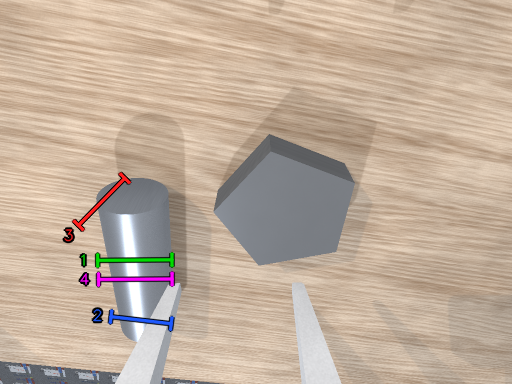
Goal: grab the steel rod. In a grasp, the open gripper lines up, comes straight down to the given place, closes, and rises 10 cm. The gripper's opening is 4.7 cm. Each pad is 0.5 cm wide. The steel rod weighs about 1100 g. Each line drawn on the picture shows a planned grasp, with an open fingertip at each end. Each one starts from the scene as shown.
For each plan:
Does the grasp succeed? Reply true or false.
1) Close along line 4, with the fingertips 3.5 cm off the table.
false
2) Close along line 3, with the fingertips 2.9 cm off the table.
false
